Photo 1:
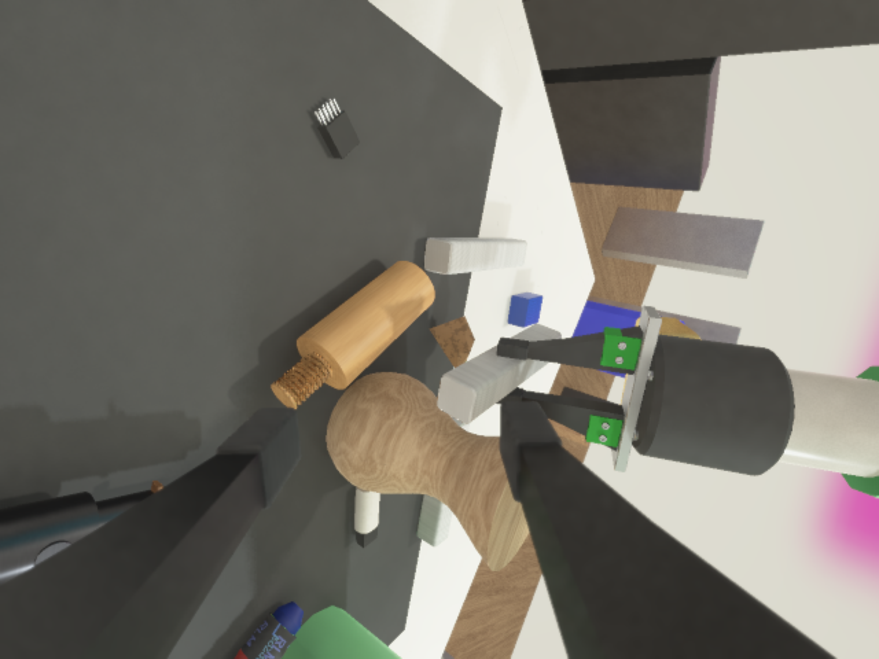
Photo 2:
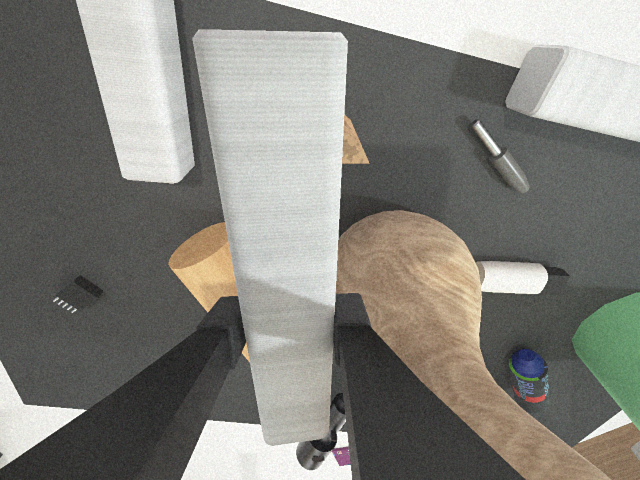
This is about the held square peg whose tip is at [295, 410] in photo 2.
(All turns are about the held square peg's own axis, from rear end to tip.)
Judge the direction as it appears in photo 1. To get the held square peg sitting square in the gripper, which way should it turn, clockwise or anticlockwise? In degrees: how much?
Anticlockwise, 7°
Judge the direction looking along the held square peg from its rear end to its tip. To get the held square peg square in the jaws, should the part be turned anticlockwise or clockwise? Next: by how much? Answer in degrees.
Clockwise, 7°
